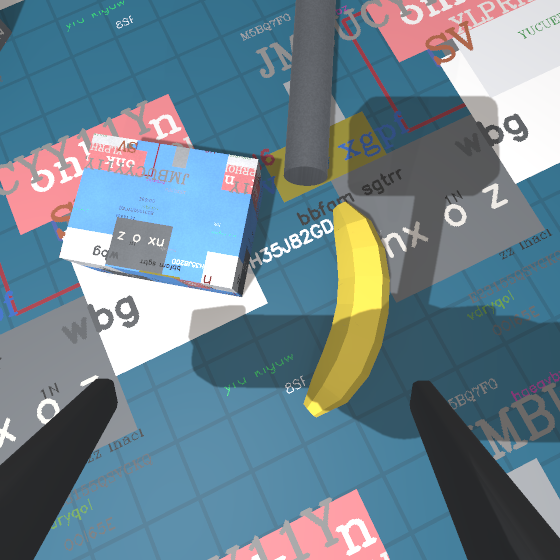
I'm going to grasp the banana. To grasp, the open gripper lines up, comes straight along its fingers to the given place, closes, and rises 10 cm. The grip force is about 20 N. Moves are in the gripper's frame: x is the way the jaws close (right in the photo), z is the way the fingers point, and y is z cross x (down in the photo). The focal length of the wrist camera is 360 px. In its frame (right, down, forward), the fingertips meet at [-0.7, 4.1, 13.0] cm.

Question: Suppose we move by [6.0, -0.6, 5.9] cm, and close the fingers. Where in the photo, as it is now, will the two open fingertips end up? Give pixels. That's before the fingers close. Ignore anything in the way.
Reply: [281, 309] and [495, 309]

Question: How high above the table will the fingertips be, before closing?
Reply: 1.2 cm

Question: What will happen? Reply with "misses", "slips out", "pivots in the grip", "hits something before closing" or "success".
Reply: success

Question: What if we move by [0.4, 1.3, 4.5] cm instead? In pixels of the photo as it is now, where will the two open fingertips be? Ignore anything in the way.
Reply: [169, 355] and [387, 356]

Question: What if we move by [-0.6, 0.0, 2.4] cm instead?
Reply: [127, 356] and [379, 357]

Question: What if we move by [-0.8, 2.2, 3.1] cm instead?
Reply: [137, 387] and [367, 389]

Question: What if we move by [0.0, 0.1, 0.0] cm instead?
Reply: [116, 394] and [410, 397]
